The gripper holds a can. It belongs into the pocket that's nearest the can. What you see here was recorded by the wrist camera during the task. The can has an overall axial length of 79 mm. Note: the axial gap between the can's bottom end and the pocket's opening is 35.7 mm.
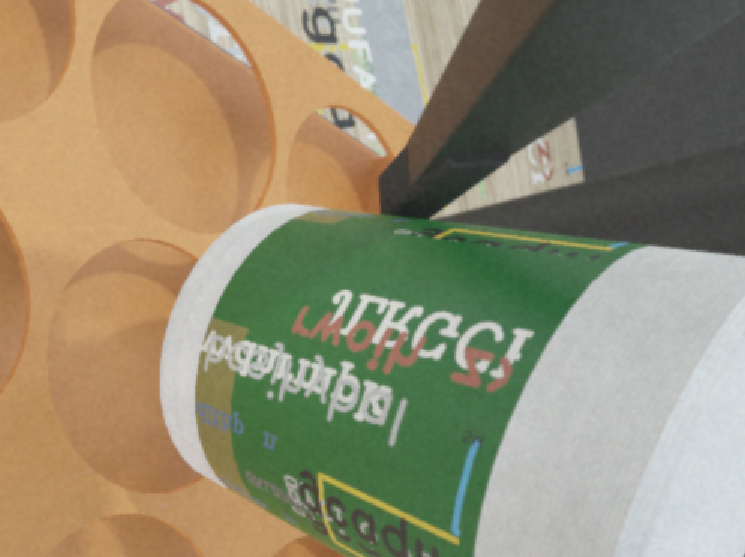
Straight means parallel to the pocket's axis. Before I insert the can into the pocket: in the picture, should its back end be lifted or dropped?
Lifted

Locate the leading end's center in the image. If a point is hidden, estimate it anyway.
(266,348)

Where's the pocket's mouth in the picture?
(160,366)

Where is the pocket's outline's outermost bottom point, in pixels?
(175,491)

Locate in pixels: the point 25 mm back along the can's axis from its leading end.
(365,381)

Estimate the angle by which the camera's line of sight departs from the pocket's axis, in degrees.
38

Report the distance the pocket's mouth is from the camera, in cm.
17.3 cm

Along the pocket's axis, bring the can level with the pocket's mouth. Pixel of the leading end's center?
(160,362)

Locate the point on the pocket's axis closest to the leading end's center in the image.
(266,353)
